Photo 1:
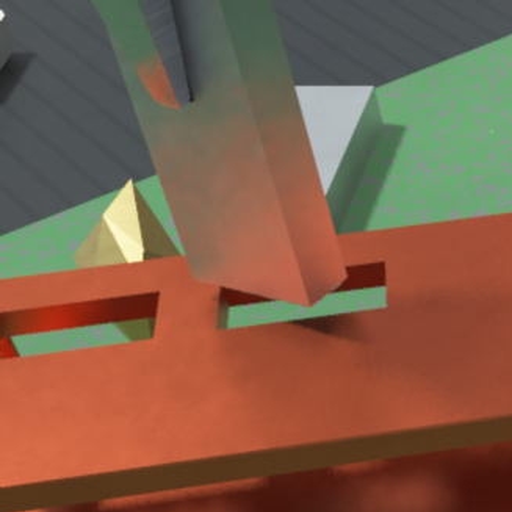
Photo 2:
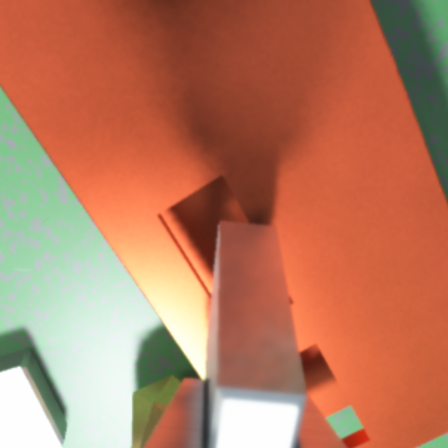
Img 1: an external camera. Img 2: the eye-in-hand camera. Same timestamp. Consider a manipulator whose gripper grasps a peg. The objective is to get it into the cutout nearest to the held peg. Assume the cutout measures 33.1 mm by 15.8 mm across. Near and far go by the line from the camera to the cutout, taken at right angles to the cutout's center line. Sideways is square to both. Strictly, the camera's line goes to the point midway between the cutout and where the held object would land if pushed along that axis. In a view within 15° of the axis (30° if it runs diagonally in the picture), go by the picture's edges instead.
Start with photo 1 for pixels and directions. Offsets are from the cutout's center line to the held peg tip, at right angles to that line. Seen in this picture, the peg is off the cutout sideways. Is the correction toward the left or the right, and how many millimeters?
Toward the right, 4.9 mm
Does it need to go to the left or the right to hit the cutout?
right
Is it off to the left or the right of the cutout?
left
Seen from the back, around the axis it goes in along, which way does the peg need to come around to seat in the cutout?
Counterclockwise
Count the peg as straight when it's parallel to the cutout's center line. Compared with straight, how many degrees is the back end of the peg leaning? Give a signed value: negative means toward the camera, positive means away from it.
+5.6°
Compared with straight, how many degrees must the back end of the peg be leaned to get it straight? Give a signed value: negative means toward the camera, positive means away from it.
-5.6°
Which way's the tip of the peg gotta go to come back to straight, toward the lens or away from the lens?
Away
